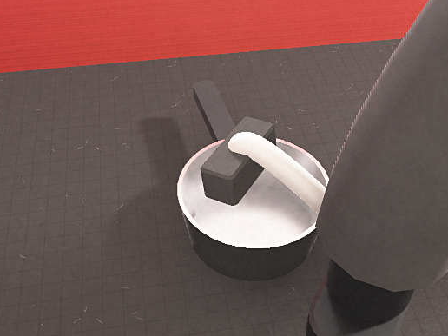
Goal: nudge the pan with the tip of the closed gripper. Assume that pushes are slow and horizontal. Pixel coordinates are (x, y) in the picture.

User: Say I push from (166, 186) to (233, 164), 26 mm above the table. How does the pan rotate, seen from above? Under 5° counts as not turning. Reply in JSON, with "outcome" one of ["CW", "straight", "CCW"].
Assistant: {"outcome": "CW"}
